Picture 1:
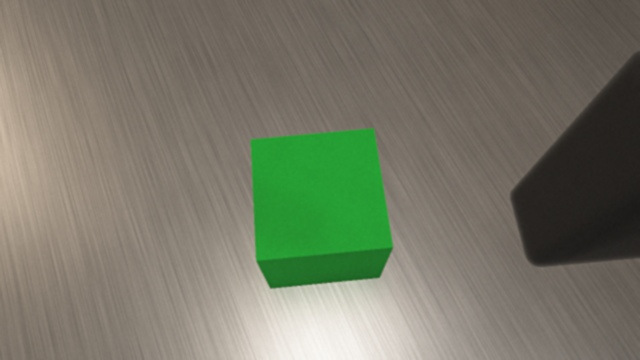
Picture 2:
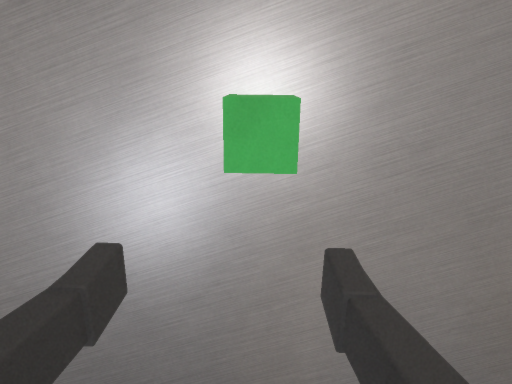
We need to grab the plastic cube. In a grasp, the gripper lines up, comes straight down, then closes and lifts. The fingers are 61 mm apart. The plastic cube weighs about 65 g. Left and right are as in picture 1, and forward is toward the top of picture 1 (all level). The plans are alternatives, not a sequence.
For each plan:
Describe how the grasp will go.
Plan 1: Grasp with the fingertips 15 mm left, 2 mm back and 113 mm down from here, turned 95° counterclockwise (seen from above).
A finger hits the plastic cube on the way in.
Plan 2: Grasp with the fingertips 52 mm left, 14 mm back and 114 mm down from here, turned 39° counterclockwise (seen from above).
It slips out as the fingers close.
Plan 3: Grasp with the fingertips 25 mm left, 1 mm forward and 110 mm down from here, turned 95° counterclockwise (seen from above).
It's held firmly, and lifts cleanly.
